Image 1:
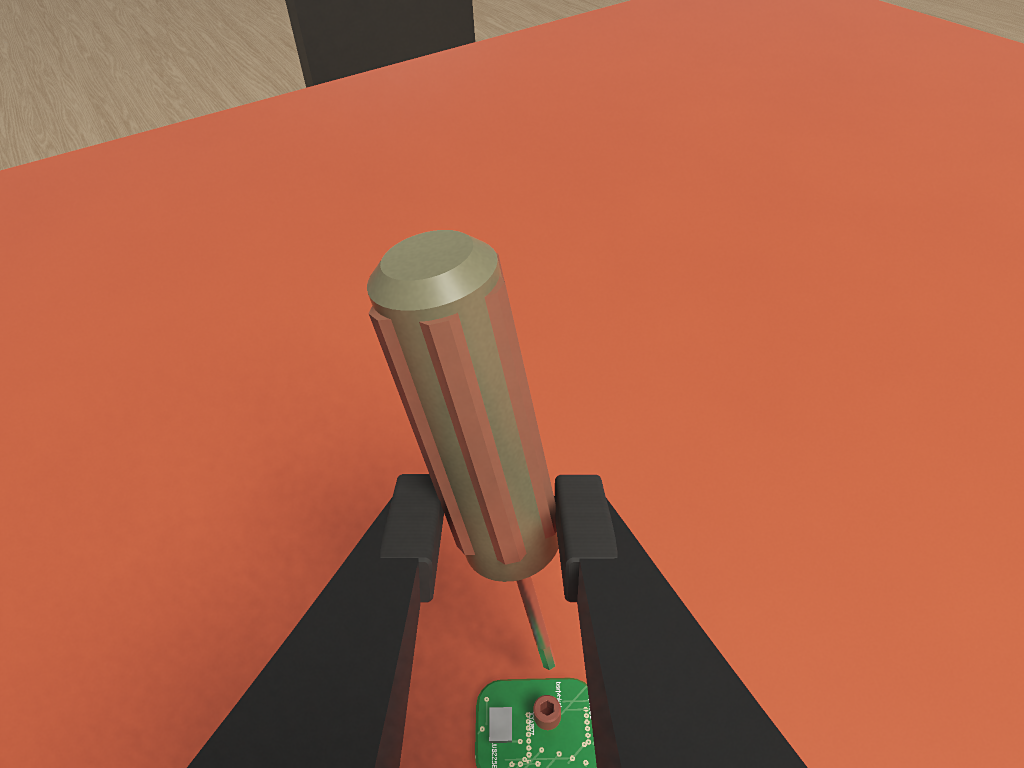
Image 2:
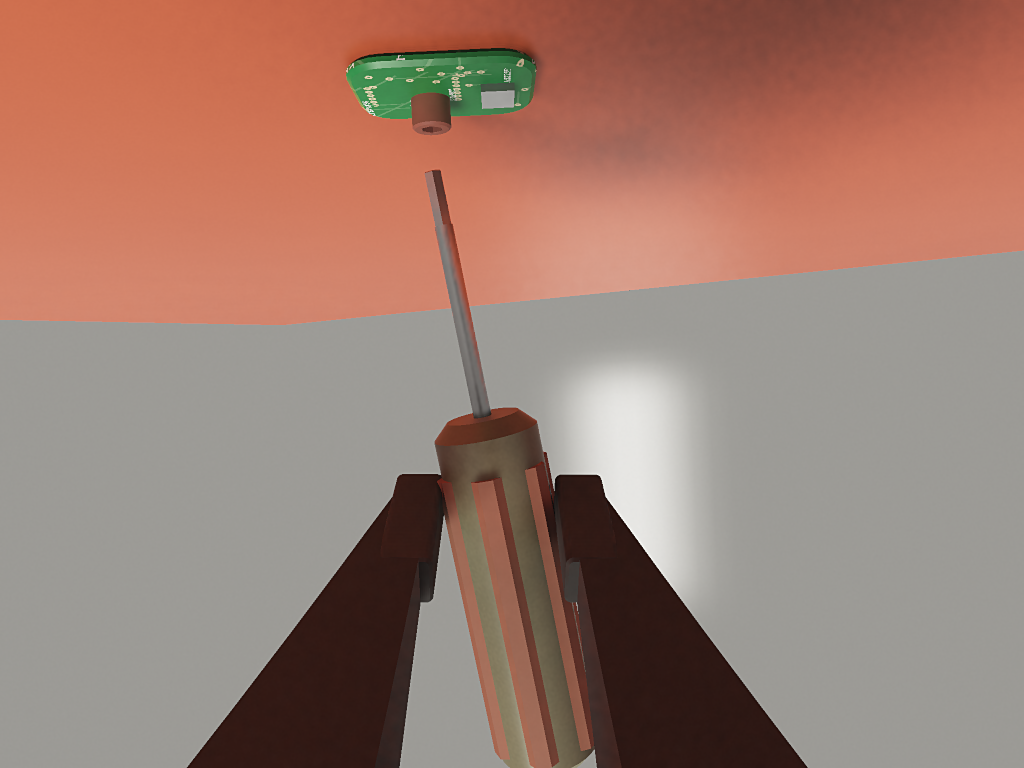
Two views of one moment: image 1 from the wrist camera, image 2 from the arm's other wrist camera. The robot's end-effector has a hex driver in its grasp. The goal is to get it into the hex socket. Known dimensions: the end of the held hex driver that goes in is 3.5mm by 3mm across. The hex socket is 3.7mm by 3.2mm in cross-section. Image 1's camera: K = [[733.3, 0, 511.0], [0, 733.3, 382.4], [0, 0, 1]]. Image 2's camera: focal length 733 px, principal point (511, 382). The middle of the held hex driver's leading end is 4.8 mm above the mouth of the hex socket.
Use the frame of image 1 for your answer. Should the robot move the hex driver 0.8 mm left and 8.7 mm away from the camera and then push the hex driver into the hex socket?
No. That move goes the wrong way. Swing the hex driver's back end 8 degrees right and 4 degrees towards the camera, pivoting on its tip. Shift the hex driver 0.8 mm left and 8.7 mm towards the camera. Then slide it straight in.
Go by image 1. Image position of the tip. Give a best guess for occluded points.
(549, 664)
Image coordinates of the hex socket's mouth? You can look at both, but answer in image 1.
(547, 707)
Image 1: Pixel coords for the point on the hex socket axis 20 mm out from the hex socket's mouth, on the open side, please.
(546, 671)
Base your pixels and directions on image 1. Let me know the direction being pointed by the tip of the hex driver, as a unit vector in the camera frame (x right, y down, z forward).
[0.19, 0.76, 0.63]
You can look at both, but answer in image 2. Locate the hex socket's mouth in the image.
(432, 129)
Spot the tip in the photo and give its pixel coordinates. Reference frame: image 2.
(432, 171)
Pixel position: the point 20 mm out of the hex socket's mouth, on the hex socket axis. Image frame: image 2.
(438, 246)
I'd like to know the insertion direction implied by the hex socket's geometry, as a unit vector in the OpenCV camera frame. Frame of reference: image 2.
[-0.05, -1.00, -0.03]
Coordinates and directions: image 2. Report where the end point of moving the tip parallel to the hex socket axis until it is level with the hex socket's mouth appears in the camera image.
(431, 145)
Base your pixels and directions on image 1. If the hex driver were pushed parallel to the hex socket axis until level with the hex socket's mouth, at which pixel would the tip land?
(549, 672)
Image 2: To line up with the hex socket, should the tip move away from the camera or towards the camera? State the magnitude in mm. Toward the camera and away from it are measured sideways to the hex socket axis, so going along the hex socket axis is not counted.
Towards, 8.8 mm
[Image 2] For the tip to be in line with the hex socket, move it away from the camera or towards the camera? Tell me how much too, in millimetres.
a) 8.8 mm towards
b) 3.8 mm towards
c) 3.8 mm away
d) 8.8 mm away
a
